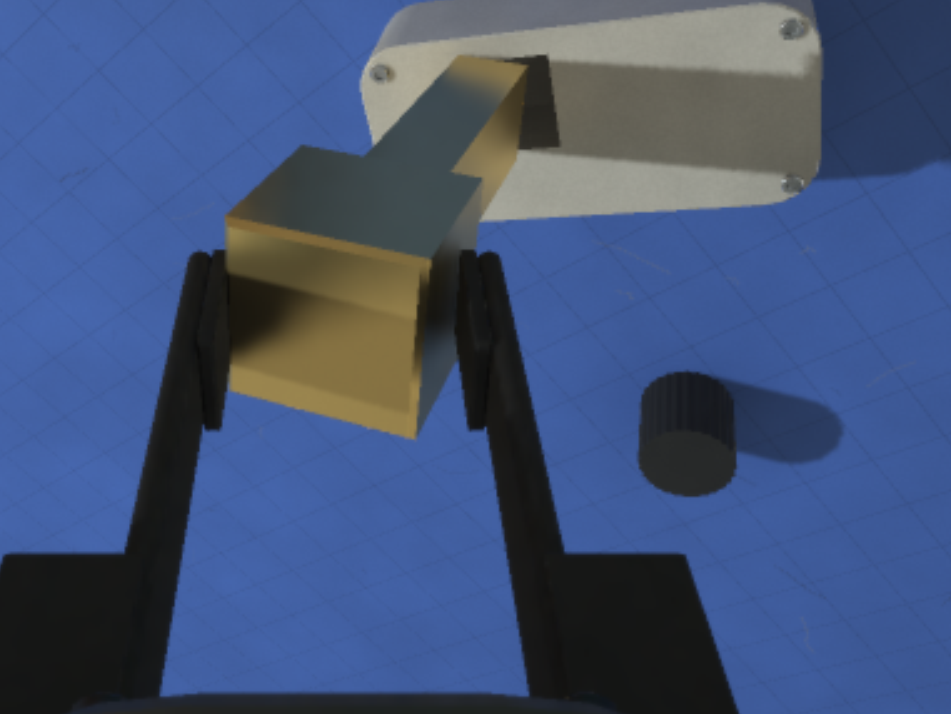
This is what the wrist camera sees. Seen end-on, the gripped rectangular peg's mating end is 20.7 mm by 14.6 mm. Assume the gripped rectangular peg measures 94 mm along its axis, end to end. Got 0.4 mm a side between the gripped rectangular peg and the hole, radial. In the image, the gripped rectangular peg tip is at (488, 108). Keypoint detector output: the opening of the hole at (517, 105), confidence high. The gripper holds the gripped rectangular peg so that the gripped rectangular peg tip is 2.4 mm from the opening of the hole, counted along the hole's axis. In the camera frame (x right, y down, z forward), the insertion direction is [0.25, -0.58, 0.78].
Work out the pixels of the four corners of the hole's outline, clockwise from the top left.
(473, 62), (547, 54), (560, 146), (489, 152)
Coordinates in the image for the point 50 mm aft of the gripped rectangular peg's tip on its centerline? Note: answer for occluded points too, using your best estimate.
(415, 204)
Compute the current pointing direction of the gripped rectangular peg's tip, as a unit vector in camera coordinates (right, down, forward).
[0.36, -0.45, 0.82]
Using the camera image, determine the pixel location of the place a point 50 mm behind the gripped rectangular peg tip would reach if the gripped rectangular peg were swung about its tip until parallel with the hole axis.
(446, 244)
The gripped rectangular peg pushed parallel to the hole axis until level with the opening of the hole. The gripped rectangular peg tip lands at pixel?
(489, 102)
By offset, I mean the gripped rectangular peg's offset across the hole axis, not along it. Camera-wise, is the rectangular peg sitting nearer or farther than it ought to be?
farther
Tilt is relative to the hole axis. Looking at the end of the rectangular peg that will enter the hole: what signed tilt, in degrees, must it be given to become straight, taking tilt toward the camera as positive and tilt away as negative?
6.8°
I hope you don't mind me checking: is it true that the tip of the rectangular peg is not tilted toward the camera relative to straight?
Yes
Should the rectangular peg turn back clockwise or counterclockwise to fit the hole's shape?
counterclockwise
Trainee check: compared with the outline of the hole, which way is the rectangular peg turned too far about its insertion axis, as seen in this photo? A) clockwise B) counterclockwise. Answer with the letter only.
A
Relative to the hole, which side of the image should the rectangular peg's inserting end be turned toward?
Left
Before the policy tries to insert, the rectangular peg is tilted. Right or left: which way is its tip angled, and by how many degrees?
Right, 7.8 degrees
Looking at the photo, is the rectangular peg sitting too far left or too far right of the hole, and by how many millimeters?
Too far left, 5.8 mm
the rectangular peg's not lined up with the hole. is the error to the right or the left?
to the left
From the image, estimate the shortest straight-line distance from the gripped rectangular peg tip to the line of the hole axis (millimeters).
5.9 mm
